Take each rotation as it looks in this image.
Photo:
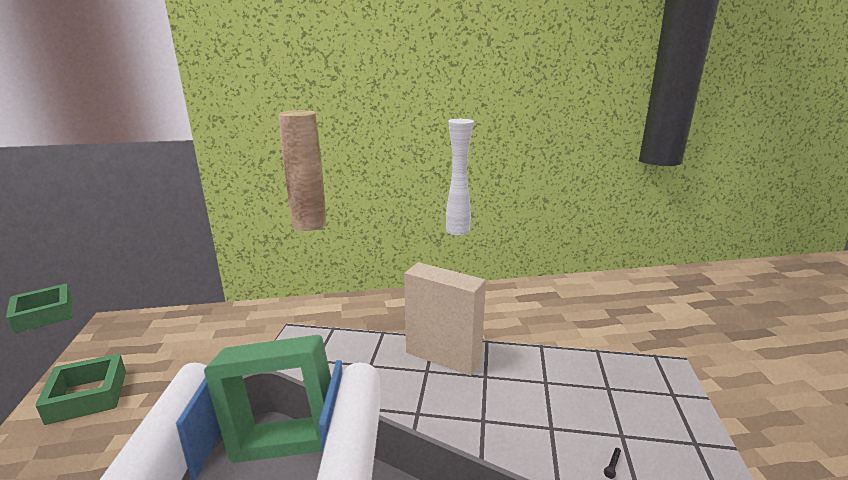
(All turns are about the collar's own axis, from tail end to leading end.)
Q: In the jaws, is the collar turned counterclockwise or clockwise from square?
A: counterclockwise

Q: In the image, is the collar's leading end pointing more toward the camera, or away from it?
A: away
